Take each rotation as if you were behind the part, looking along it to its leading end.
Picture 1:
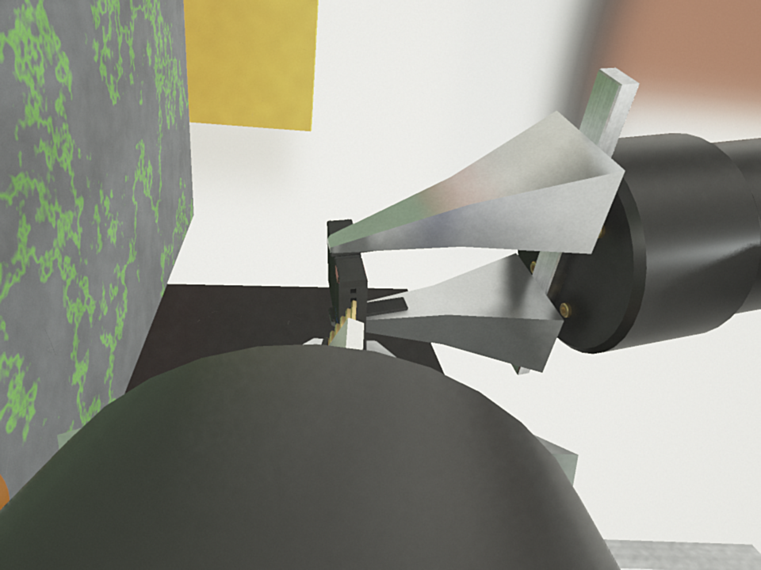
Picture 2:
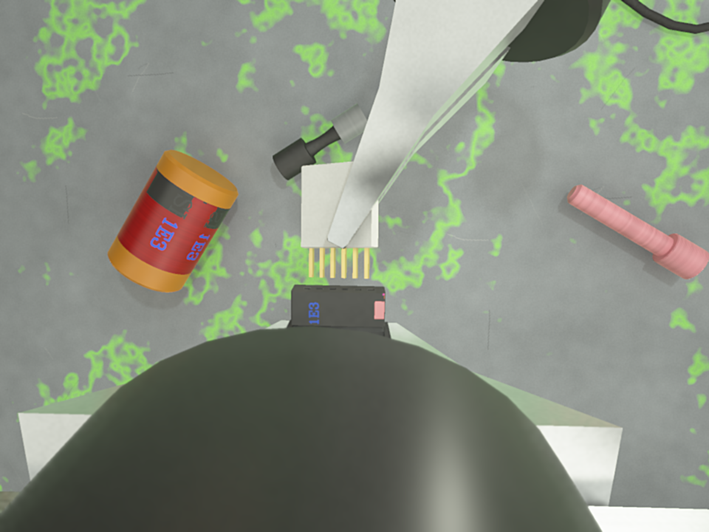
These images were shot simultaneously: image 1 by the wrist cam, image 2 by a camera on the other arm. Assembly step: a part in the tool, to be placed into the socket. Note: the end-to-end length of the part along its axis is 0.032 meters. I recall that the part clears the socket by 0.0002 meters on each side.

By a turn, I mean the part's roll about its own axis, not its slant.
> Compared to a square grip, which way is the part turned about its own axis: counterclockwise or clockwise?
Clockwise
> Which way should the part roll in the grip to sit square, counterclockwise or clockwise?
Counterclockwise
